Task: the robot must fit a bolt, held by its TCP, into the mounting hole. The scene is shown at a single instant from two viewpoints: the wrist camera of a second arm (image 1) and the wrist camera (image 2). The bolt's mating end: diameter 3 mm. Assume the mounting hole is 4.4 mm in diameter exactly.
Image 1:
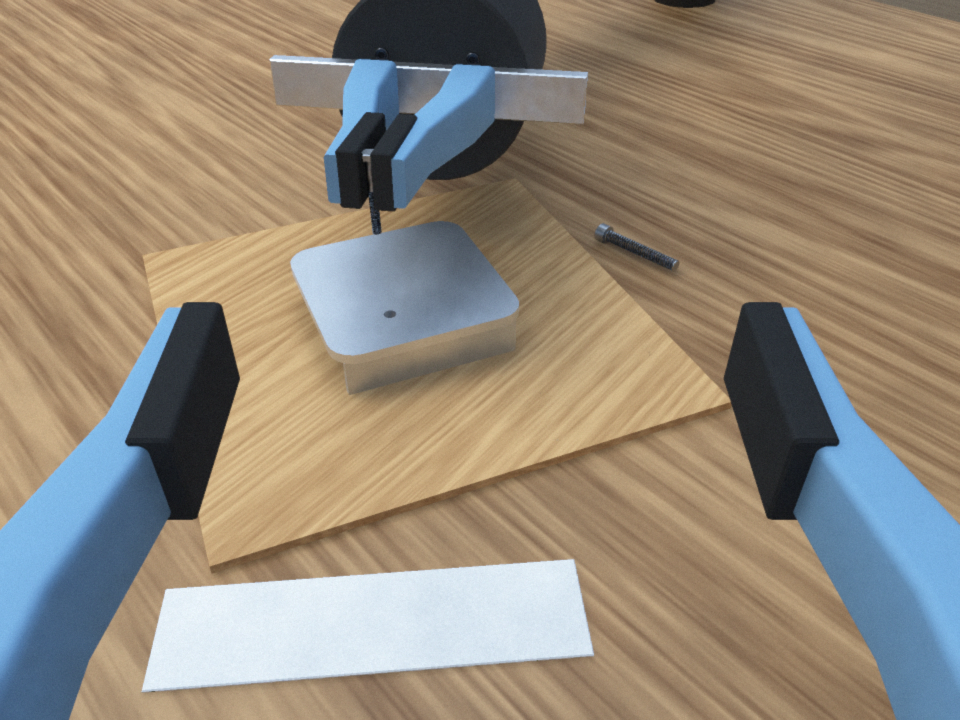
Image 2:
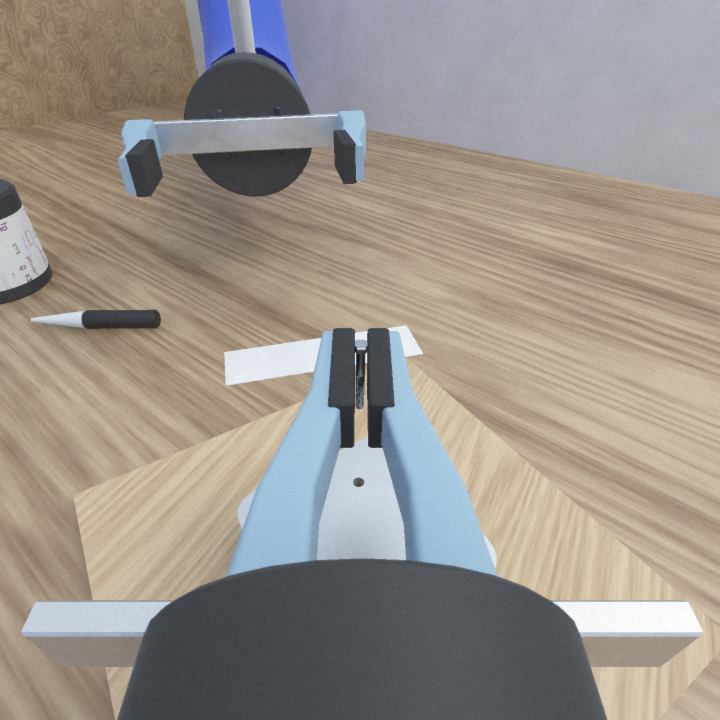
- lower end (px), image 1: (377, 232)
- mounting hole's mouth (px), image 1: (390, 314)
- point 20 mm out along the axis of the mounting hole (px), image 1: (385, 264)
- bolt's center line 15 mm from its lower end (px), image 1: (372, 188)
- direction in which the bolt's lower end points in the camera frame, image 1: [0.02, 0.80, 0.61]
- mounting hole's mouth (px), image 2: (358, 482)
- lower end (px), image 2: (359, 406)
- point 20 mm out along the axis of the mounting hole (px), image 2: (358, 446)
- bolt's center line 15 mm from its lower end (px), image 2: (360, 373)
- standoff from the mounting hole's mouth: 34.8 mm
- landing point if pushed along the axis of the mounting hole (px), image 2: (359, 472)
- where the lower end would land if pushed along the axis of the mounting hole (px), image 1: (385, 322)
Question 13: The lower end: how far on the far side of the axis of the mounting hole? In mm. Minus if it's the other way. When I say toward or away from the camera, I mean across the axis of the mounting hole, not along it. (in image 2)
4.6
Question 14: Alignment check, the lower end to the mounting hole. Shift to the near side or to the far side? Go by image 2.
near side
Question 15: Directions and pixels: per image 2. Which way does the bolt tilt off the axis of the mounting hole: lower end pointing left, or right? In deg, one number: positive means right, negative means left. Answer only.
-1
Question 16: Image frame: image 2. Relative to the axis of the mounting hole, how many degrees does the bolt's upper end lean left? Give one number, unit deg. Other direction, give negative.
-1
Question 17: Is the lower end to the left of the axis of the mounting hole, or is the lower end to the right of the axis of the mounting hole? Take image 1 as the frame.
left
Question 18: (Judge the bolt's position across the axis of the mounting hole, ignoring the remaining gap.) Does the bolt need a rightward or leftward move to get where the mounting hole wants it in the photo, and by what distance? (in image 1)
Rightward, 1.7 mm
